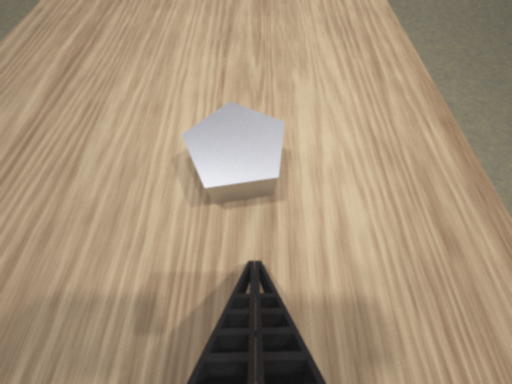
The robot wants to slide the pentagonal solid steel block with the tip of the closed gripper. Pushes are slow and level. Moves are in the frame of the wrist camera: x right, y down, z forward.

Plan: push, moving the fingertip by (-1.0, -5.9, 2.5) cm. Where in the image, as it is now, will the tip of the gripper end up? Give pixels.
(242, 176)

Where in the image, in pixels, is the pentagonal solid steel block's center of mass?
(238, 154)

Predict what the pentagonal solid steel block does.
It slides along with almost no turn.

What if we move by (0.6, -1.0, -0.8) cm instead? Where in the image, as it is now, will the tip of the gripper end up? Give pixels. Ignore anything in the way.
(264, 256)

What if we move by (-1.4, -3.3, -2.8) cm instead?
(223, 222)

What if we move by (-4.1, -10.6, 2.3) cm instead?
(201, 114)
